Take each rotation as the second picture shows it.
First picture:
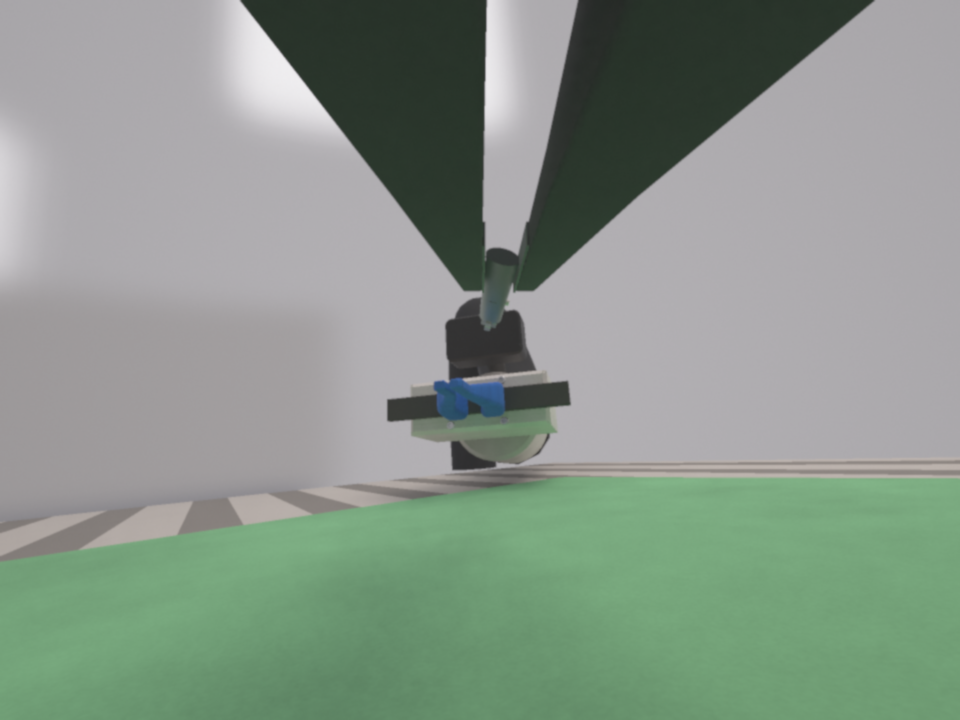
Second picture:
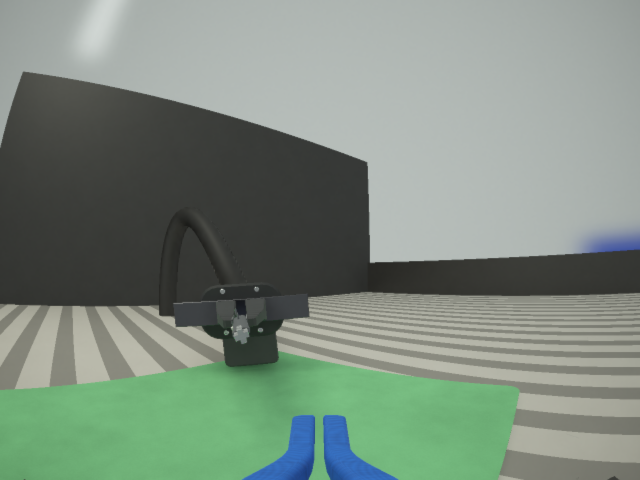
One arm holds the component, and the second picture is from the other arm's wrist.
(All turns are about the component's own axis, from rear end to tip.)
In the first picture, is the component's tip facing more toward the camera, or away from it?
away

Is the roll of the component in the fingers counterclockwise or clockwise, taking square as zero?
counterclockwise
